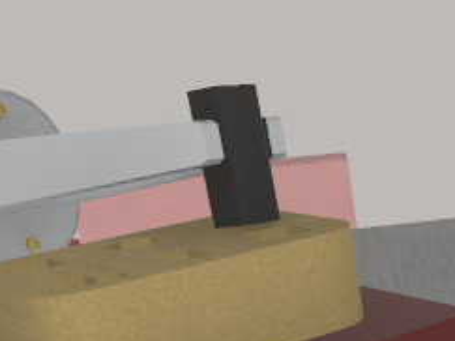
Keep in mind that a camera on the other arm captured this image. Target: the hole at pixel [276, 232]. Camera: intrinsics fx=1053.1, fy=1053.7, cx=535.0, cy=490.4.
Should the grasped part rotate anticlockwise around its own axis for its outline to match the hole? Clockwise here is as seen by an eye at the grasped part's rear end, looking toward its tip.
No

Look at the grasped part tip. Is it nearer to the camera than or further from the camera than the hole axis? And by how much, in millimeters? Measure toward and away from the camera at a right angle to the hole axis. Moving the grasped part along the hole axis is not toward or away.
Unclear from this view: probably between 3.0 mm further and 14.0 mm further. I'd look again from closer, or from another side.

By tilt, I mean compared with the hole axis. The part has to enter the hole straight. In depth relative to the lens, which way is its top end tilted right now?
Away from the lens

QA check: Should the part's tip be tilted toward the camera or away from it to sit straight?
The tip should be tilted 8° away from the camera.

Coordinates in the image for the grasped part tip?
[247, 224]

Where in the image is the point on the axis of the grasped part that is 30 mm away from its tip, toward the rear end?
[223, 101]

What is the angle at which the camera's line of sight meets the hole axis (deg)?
80°

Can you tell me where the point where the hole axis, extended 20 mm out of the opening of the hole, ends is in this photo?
[261, 150]

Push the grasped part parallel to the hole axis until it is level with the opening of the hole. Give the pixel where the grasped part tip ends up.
[248, 229]

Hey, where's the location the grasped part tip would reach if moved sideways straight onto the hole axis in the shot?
[275, 227]
